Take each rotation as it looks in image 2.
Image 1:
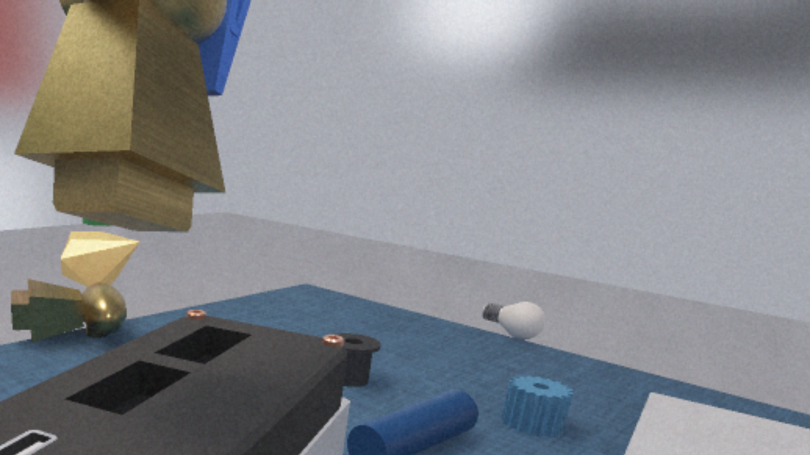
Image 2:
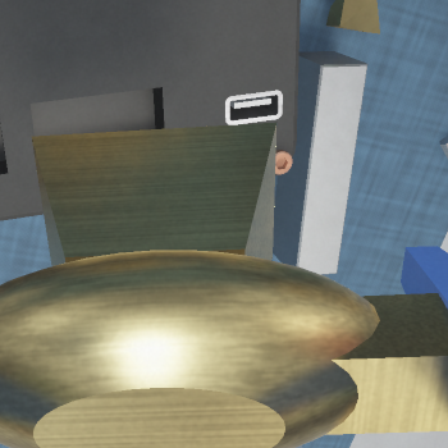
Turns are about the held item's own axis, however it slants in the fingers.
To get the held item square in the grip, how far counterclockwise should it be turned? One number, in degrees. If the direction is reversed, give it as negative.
0
